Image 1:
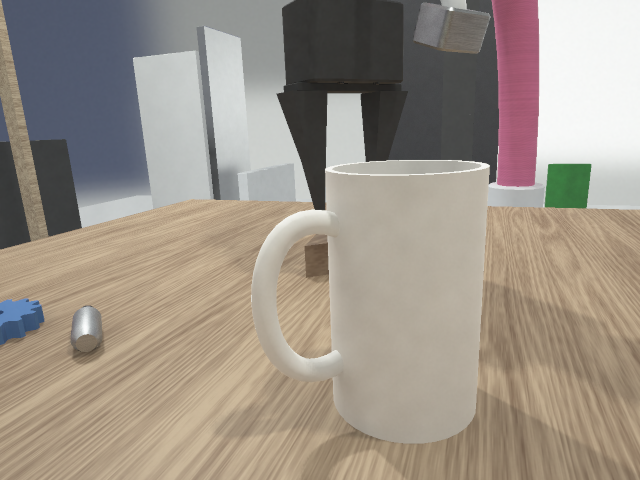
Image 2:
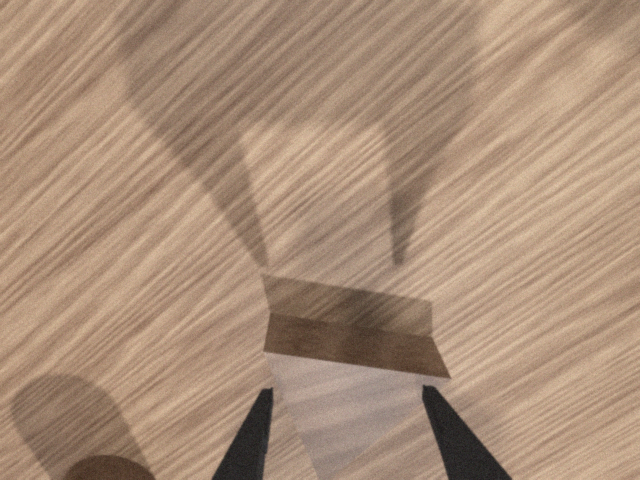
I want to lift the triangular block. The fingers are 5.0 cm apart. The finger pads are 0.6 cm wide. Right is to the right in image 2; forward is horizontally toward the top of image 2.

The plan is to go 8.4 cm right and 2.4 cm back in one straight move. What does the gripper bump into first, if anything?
Nothing
